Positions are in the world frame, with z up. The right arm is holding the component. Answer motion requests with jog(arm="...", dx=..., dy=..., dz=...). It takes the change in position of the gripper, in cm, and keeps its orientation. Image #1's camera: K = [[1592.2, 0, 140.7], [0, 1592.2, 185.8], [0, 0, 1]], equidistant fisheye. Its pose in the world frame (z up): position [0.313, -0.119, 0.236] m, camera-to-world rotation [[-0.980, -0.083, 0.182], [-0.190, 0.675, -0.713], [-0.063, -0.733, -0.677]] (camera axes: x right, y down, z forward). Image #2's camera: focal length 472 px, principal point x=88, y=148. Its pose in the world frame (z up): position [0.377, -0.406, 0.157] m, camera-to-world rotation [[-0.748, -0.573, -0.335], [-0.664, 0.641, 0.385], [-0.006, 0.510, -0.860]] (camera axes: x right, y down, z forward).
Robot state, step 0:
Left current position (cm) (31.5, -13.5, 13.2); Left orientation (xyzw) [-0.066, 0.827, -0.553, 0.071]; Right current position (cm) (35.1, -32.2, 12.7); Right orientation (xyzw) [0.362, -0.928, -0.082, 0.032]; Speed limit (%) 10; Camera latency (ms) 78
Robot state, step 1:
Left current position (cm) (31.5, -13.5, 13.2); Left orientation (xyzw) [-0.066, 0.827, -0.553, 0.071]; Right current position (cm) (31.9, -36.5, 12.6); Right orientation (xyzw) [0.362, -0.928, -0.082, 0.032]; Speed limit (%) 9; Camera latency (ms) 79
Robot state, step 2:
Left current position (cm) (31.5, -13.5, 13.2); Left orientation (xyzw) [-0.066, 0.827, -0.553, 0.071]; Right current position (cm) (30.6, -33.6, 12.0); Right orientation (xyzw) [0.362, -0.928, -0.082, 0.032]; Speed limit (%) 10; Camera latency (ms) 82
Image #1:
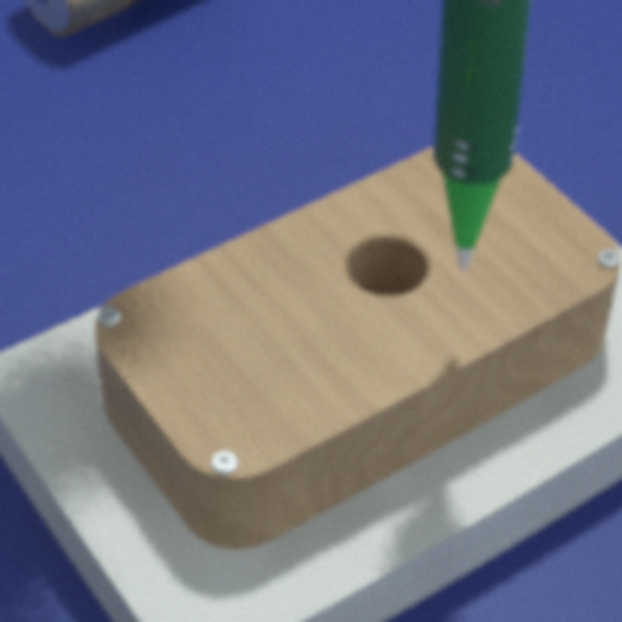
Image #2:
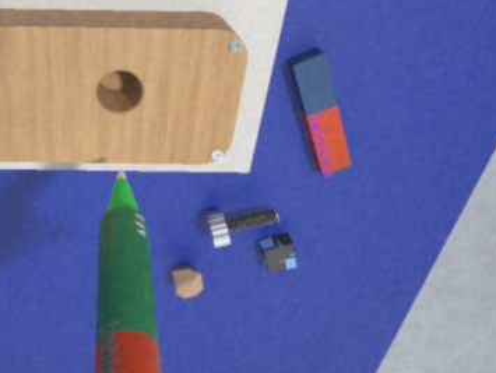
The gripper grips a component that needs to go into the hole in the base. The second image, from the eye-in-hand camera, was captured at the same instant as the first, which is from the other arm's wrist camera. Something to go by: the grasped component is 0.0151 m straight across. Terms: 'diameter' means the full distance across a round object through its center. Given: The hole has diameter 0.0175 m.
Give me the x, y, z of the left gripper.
(31.5, -13.5, 13.2)

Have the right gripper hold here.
jog(arm="right", dx=0.0, dy=0.0, dz=0.0)

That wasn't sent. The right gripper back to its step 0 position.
jog(arm="right", dx=4.5, dy=1.4, dz=0.7)

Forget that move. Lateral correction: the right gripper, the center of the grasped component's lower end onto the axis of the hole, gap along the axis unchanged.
jog(arm="right", dx=1.6, dy=-1.7, dz=0.0)

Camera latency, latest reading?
82 ms
